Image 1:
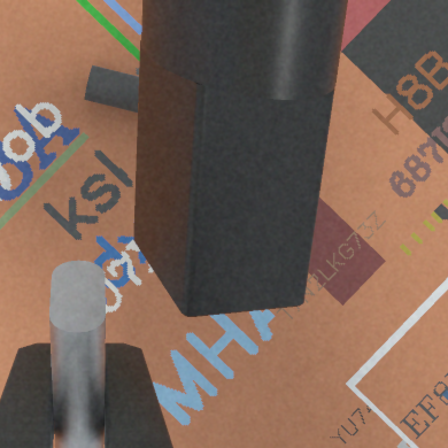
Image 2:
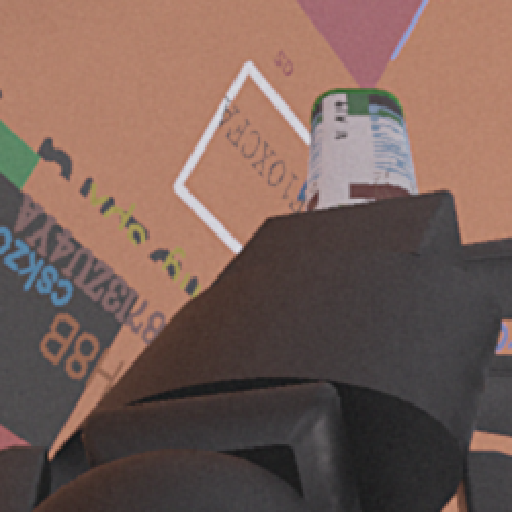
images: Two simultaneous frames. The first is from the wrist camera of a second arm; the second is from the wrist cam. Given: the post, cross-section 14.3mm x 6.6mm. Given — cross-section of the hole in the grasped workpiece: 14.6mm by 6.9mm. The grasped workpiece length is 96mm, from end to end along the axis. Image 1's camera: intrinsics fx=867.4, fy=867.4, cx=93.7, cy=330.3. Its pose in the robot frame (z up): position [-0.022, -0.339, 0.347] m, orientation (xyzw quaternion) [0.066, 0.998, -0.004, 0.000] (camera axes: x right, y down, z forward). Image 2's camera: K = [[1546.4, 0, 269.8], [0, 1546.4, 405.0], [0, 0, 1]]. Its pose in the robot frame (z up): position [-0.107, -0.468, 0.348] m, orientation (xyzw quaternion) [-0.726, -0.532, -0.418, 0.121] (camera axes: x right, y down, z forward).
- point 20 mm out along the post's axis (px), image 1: [75, 145]
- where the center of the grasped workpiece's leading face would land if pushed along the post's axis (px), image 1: [210, 289]
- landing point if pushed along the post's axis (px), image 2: [367, 255]
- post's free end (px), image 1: [77, 294]
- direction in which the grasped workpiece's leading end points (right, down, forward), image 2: [0.22, -0.37, 0.90]
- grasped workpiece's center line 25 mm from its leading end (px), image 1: [230, 56]
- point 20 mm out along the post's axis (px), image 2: [376, 456]
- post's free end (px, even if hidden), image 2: [372, 386]
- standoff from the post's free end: 3 mm
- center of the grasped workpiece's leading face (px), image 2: [367, 263]
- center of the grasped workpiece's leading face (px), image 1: [212, 270]

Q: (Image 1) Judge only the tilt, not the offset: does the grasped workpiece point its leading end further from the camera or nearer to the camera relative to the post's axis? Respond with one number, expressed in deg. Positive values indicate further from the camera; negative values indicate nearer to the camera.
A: -10.5

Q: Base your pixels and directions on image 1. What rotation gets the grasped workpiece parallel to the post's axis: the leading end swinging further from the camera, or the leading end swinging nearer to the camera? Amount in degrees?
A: further, 10.5 degrees

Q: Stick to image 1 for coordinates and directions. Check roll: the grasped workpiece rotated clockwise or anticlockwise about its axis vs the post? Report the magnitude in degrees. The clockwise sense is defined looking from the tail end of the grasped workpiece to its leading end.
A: anticlockwise, 12.6 degrees

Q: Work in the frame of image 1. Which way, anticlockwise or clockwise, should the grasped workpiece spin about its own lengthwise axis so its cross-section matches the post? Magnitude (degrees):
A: clockwise, 12.6 degrees
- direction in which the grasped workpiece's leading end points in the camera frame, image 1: [-0.01, 0.87, 0.49]

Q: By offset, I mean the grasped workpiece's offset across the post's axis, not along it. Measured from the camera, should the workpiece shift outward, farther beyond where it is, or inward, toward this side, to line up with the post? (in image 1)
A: Inward

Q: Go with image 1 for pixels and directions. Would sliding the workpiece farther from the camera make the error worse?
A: Yes

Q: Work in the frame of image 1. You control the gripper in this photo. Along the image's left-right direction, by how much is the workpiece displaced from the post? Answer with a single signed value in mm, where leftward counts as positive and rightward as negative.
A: -16 mm

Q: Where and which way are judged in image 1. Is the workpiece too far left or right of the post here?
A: right
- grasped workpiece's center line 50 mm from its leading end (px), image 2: [270, 434]
